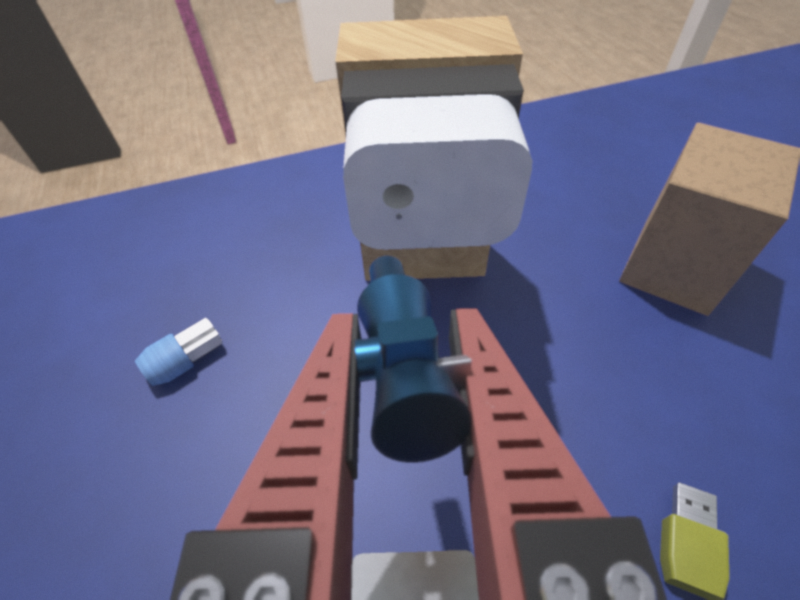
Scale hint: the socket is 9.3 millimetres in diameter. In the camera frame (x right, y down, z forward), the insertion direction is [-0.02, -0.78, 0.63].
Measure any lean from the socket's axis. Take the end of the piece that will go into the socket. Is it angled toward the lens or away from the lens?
Away from the lens

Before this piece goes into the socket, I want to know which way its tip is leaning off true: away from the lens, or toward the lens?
Away from the lens

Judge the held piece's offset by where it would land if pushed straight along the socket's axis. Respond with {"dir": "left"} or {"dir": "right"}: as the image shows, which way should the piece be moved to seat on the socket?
{"dir": "right"}

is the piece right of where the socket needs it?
no

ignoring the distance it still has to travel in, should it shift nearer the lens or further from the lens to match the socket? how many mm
nearer the lens, 2.0 mm

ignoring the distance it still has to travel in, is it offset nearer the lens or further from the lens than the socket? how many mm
further from the lens, 2.0 mm

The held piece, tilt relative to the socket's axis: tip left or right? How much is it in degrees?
left, 7°

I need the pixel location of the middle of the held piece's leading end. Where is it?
(386, 269)

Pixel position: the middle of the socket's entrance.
(398, 196)

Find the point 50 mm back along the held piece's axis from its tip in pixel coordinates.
(418, 414)

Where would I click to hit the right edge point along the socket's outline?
(413, 196)

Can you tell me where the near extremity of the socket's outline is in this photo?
(398, 183)

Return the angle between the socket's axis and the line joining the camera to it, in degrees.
39°

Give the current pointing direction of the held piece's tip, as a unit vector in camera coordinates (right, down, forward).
[-0.14, -0.55, 0.82]

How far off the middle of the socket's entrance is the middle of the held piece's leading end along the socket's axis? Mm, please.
27.3 mm

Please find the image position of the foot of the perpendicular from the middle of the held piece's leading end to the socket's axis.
(400, 264)

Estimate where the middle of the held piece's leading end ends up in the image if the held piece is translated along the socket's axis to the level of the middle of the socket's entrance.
(385, 202)
